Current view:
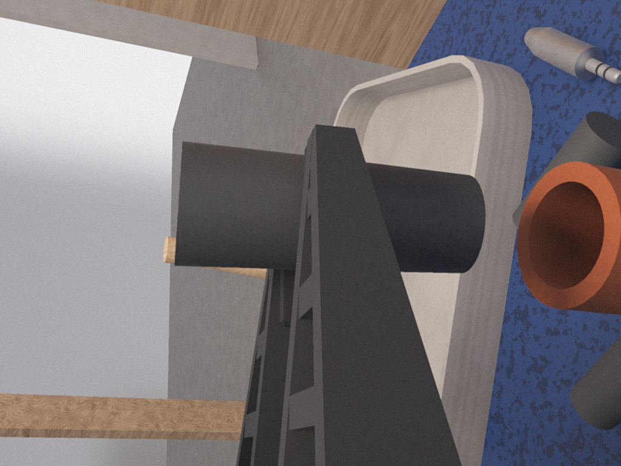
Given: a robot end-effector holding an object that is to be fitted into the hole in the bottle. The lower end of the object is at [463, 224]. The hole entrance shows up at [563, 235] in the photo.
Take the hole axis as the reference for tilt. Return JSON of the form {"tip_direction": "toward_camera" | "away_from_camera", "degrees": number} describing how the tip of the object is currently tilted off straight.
{"tip_direction": "toward_camera", "degrees": 8}
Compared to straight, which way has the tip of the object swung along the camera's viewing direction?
Toward the camera
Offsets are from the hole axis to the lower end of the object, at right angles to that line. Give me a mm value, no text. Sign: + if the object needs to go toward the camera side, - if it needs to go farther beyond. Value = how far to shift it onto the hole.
2
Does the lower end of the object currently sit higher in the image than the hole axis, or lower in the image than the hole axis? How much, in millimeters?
0 mm
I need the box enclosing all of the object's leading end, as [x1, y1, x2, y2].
[443, 175, 485, 273]
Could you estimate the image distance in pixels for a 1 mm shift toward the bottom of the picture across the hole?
7.1
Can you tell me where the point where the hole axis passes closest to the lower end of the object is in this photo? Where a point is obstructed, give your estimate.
[469, 221]
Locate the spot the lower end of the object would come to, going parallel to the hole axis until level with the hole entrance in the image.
[556, 237]
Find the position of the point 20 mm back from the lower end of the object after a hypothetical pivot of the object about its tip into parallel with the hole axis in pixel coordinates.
[326, 204]
